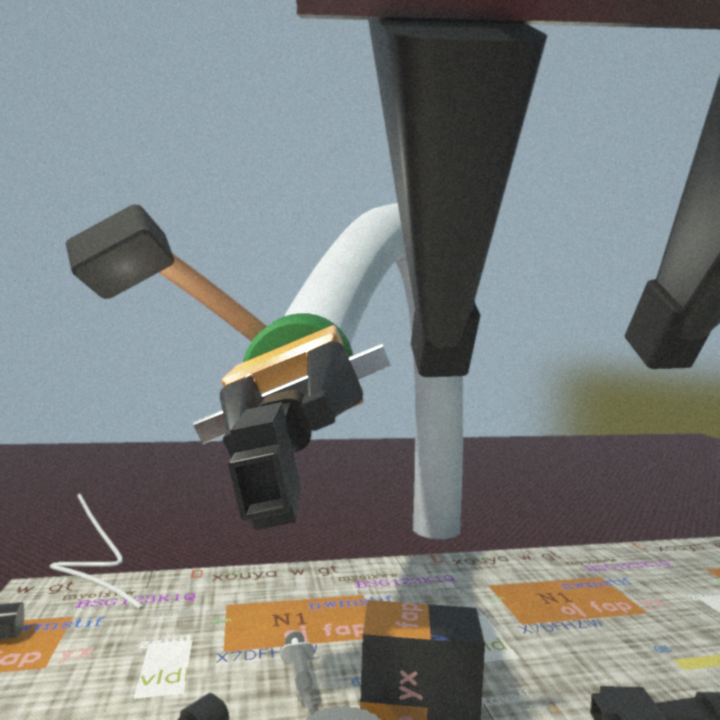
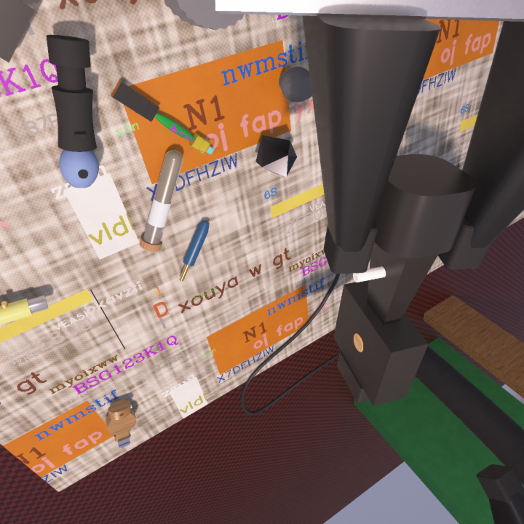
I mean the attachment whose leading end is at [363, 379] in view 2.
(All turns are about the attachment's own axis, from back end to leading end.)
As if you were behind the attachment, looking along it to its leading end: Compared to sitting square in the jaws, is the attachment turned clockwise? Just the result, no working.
No

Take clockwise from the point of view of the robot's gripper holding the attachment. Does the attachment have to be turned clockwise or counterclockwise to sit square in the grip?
Clockwise

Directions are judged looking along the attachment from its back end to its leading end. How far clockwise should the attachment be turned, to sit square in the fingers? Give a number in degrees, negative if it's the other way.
11
